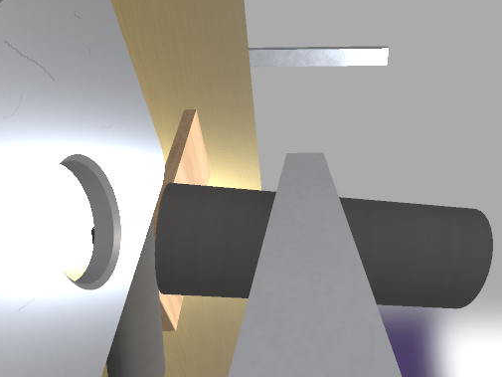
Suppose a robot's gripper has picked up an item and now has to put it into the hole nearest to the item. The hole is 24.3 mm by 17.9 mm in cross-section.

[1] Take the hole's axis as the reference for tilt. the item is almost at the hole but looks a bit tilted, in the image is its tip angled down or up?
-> its tip is angled up.
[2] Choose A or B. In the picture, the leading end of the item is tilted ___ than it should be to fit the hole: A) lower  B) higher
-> B
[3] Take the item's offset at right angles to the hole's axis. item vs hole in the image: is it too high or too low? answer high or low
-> low
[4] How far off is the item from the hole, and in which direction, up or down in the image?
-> 2.9 mm down
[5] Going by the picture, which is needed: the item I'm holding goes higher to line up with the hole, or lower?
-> higher
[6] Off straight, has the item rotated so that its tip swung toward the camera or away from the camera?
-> Toward the camera
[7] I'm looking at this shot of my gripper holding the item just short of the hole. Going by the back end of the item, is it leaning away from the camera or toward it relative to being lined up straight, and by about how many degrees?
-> Away from the camera, 7°
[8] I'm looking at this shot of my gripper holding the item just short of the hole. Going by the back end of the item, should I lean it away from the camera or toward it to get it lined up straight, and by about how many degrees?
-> Toward the camera, 7°
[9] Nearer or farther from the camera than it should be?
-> nearer
